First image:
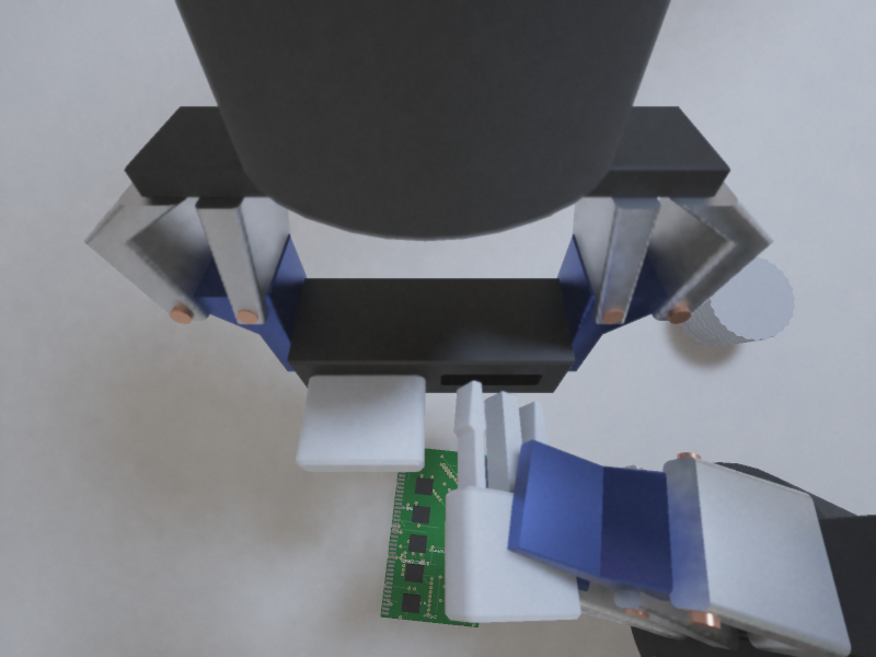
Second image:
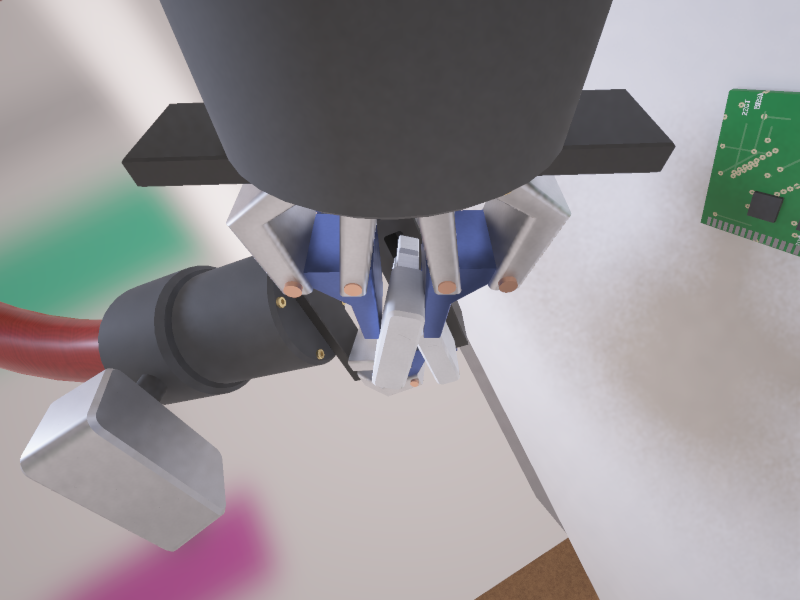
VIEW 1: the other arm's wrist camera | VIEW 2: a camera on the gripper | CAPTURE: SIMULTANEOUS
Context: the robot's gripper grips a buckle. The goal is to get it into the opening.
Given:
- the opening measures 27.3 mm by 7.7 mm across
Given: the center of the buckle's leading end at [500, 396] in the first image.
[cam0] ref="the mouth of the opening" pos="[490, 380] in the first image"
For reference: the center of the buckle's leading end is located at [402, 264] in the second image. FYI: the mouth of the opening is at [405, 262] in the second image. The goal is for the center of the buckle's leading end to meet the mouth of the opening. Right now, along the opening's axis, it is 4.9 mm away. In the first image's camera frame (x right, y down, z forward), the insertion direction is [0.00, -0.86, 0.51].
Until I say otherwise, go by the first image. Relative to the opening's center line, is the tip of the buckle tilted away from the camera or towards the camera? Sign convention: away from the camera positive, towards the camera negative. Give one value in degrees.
2.5

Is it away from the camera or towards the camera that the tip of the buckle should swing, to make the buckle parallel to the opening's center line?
towards

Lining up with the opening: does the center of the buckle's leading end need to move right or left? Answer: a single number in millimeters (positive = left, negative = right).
2.3

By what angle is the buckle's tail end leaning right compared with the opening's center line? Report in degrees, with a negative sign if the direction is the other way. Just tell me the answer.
-0.6

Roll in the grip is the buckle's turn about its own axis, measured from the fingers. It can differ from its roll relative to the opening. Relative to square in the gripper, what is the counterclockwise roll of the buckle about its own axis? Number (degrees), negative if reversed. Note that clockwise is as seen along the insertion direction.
-12.8

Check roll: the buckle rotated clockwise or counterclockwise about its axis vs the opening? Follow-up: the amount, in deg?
clockwise, 34.2 degrees

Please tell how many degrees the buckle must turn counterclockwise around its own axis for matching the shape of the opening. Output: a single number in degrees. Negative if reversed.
34.2
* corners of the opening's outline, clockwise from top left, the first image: [440, 374], [543, 374], [537, 385], [440, 385]
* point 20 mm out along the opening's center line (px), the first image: [495, 455]
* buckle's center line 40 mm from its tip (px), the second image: [397, 336]
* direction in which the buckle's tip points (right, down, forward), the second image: [0.05, -0.61, 0.79]
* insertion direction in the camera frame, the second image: [0.01, -0.58, 0.81]
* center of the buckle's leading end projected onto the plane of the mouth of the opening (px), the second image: [403, 258]
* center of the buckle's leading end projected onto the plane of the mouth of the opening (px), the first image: [499, 379]

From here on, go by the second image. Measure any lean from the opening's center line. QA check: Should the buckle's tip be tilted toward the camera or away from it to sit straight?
The tip should be tilted 1.8° away from the camera.

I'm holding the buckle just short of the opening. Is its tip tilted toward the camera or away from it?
Toward the camera.
